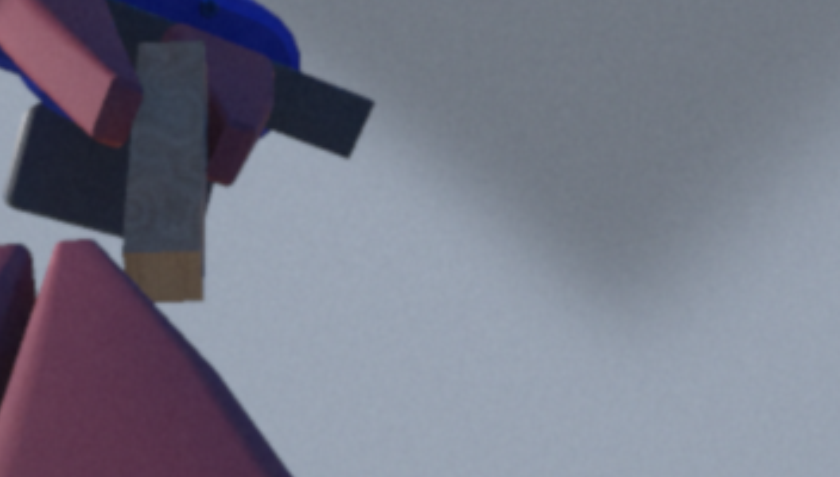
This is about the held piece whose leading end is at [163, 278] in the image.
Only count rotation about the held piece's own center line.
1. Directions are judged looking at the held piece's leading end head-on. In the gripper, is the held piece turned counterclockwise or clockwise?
counterclockwise
